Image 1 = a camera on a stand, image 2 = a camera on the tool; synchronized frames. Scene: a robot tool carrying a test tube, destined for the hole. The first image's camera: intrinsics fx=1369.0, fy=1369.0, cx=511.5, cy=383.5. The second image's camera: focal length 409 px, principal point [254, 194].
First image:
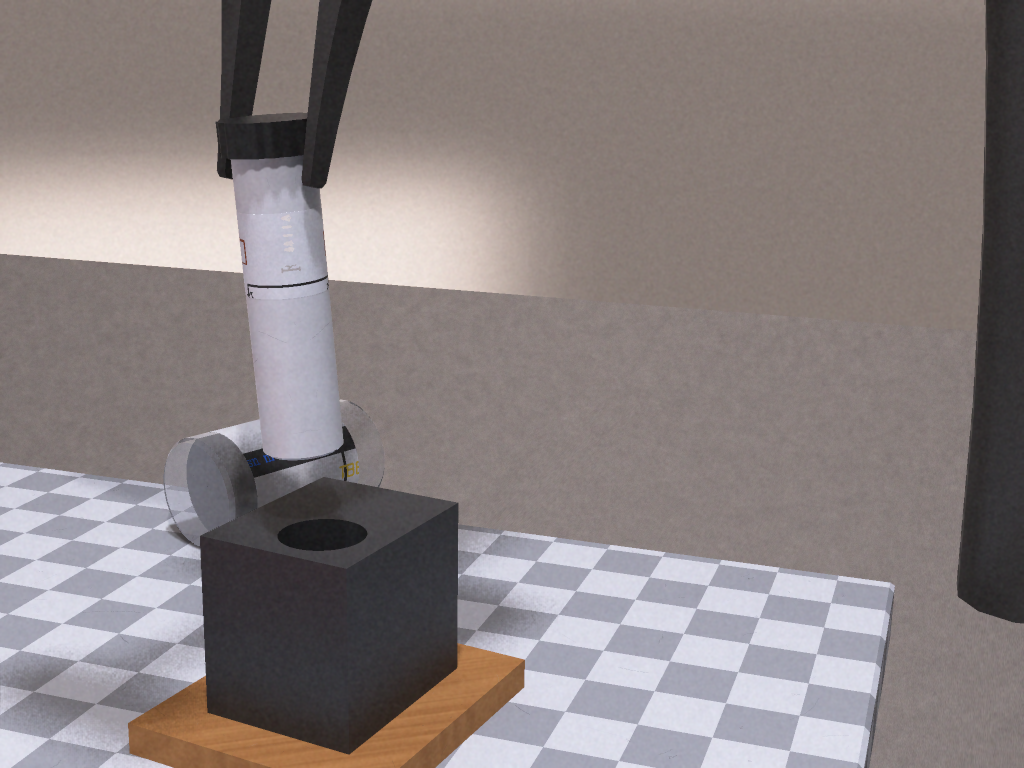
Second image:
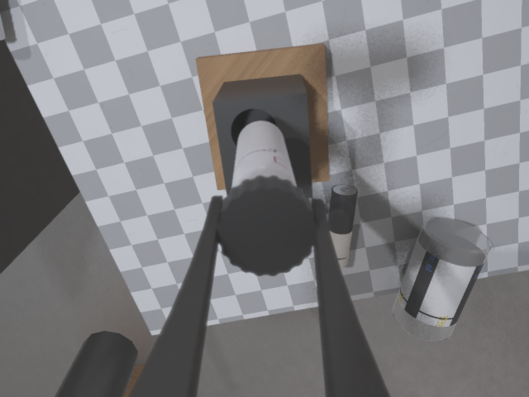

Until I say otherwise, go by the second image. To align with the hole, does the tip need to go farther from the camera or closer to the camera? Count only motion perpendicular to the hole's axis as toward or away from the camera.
Farther

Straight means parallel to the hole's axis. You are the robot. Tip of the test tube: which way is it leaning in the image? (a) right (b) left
b

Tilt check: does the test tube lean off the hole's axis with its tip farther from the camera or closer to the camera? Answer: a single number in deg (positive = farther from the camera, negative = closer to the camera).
3.7
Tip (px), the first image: [303, 448]
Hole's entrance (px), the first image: [322, 534]
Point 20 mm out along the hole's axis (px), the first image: [321, 475]
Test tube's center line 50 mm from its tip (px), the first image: [287, 293]
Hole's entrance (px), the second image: [254, 131]
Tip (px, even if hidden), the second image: [260, 143]
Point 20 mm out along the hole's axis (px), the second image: [252, 142]
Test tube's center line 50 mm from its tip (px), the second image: [263, 175]
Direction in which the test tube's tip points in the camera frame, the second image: [0.00, -0.39, 0.92]
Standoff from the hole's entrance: 29 mm
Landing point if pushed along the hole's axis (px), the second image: [262, 127]
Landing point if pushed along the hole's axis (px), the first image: [305, 533]

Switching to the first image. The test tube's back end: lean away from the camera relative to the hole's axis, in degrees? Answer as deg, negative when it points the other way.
-0.8

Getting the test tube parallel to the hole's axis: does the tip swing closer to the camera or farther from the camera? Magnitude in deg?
Closer, 0.8°
